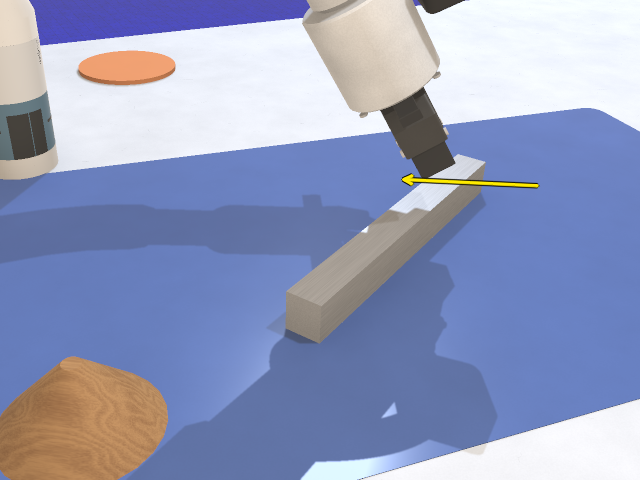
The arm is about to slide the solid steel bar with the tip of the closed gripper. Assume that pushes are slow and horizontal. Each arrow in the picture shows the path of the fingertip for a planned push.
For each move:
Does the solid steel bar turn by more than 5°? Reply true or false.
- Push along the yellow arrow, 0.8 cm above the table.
true
